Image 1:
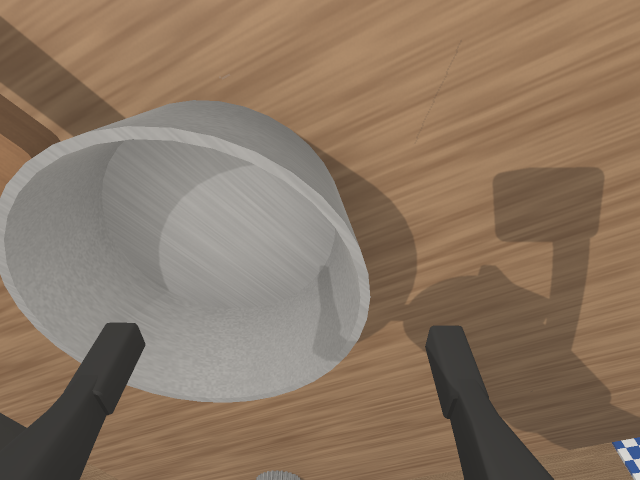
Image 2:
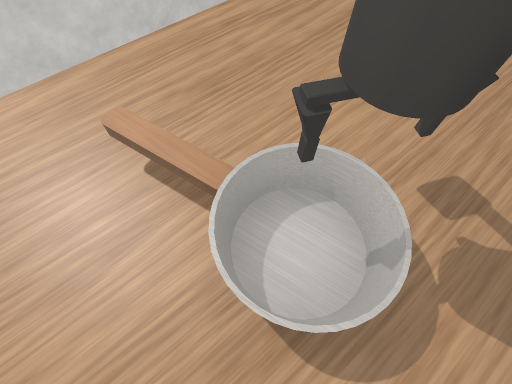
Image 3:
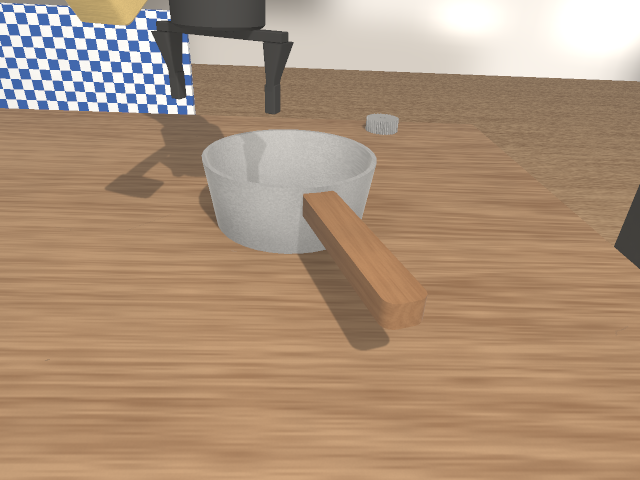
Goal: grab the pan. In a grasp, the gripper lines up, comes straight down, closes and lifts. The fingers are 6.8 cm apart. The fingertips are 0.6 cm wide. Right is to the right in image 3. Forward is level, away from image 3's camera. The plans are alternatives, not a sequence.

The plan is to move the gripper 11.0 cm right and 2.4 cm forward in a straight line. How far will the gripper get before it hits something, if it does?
All the way

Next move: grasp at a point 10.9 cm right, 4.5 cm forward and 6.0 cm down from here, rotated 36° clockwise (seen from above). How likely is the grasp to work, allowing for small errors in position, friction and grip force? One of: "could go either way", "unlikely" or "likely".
unlikely
